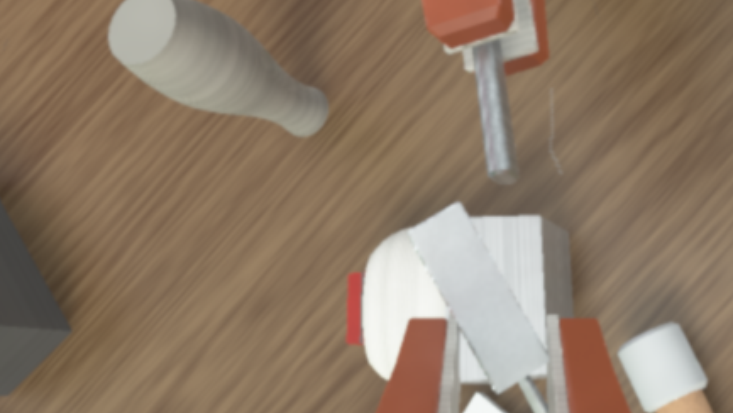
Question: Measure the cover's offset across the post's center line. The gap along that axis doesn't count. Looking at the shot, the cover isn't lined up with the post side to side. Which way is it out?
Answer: Left

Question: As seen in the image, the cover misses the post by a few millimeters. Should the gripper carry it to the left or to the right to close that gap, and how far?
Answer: To the right, 9.7 mm

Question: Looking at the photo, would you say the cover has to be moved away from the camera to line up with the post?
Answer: No

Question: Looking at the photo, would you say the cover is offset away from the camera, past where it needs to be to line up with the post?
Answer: Yes

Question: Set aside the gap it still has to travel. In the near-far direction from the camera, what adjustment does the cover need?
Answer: Move it nearer the camera.

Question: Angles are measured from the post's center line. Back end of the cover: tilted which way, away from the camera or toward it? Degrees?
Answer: Away from the camera, 14°

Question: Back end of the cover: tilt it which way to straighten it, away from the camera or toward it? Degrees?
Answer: Toward the camera, 14°

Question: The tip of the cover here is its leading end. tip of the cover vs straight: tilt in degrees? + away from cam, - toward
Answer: -14°

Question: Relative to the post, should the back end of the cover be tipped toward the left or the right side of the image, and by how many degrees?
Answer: Toward the left side, 24 degrees
